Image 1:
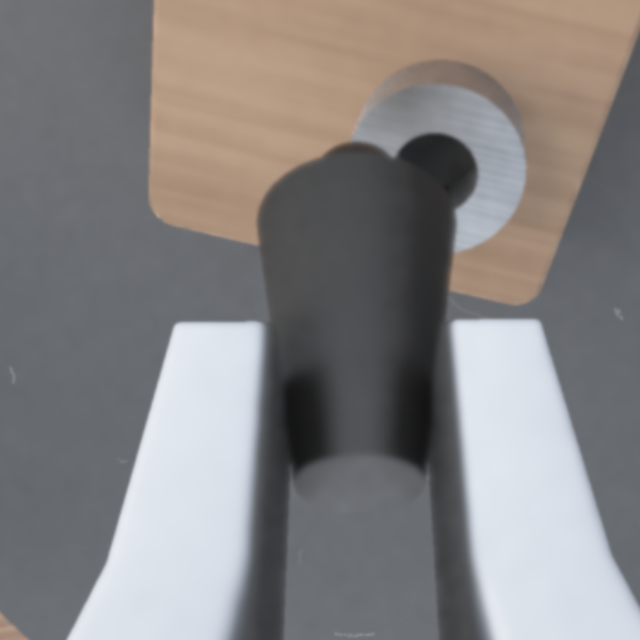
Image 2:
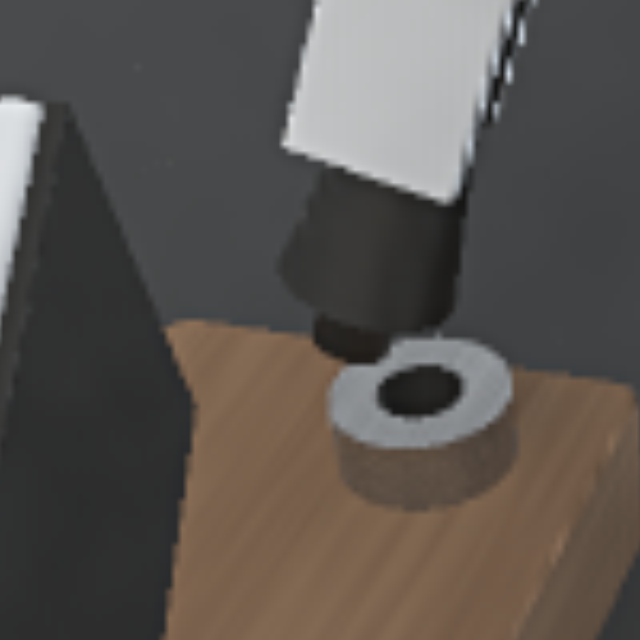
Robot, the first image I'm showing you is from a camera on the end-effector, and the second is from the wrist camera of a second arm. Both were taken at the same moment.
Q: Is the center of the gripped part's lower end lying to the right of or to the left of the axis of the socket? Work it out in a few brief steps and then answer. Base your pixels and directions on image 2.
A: Tip at (350, 343), socket at (420, 391)
Gap along the axis ≈ 11.2 mm
Pushed straight in, it lands at (363, 430)
Its miss has a component of 61.9 px left
Scale that way ≈ 9.54 px/mm
Offset = 61.9 / 9.54 = 6.5 mm
Final answer: left
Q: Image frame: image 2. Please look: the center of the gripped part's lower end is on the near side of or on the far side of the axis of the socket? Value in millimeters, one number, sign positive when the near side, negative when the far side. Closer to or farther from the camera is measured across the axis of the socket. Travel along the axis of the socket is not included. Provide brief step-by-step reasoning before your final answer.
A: Image 2: tip at (350, 343), socket at (420, 391)
Image 1: tip at (356, 173), socket at (434, 174)
Let g be the gap along the axis, d the offset away from image 2's camera, and s the offset to the right in image 2
s ≈ -6.5 mm
In image 2 it looks 5.8 mm out along the axis: 0.81 g + 0.59 d + 0.01 s = 5.8
In image 1 it looks -7.5 mm across the axis (right is positive): 0.92 d + 0.38 s = -7.5
Solving: g = 11.2 mm, d = -5.5 mm
Final answer: 5.5
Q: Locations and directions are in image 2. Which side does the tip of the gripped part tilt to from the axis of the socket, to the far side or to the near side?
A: near side
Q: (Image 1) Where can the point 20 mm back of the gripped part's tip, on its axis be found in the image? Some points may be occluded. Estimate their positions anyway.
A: (358, 340)
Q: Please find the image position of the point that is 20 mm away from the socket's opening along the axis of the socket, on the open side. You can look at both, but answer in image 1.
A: (420, 264)
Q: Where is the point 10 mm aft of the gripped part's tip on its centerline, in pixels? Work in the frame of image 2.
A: (374, 261)
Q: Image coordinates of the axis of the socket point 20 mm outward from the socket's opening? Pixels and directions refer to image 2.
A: (399, 235)
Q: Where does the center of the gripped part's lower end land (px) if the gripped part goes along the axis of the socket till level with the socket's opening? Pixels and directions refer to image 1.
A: (370, 130)
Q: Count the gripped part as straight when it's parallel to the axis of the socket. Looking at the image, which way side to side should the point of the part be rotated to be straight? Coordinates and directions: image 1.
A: Right
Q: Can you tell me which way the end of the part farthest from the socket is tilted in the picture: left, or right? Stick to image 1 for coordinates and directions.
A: Right
